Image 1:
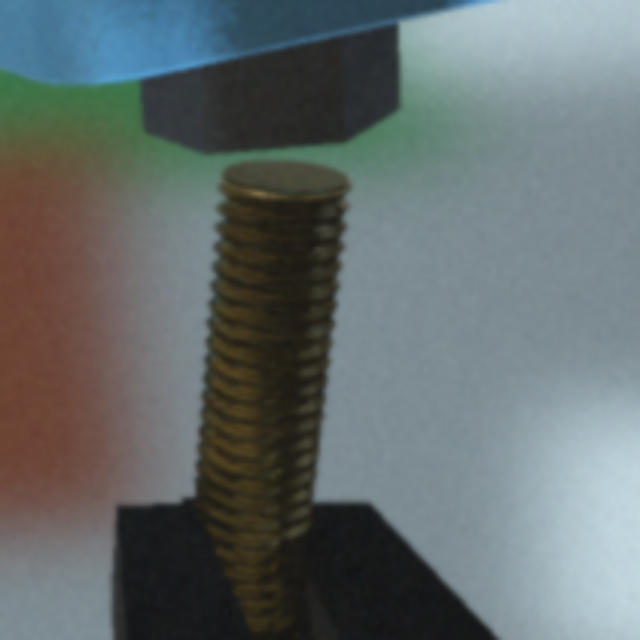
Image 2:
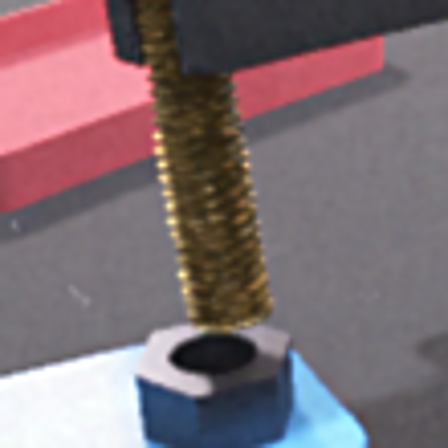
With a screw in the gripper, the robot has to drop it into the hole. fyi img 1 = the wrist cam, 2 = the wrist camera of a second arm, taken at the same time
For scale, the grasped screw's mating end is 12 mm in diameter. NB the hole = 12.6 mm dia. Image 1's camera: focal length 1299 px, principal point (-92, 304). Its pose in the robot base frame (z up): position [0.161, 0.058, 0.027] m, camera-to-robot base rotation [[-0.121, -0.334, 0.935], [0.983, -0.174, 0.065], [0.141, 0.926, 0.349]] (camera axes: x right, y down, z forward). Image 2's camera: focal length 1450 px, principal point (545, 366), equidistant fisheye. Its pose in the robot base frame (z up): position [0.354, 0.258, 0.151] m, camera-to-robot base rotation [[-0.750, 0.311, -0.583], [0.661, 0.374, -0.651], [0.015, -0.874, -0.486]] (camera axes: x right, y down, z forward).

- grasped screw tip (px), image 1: (285, 174)
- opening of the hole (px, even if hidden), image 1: (268, 121)
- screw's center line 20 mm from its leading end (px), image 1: (264, 376)
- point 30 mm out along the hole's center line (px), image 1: (282, 413)
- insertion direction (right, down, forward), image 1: [-0.14, -0.93, -0.35]
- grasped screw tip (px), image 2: (231, 318)
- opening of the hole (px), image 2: (212, 353)
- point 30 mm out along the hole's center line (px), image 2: (193, 146)
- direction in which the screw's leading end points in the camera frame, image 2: [0.09, 0.91, 0.41]
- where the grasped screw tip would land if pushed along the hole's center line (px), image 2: (234, 345)
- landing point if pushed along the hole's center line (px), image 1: (283, 128)
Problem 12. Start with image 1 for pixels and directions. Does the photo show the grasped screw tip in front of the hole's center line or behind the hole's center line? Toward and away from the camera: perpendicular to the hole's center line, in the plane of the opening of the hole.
in front
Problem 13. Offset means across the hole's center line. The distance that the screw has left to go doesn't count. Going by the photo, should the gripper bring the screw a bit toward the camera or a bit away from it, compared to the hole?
A bit away from the camera, 3.2 mm.
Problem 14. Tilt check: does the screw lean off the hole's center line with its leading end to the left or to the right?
right
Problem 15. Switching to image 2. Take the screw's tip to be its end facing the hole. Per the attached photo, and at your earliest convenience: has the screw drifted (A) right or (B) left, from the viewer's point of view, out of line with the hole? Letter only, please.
A
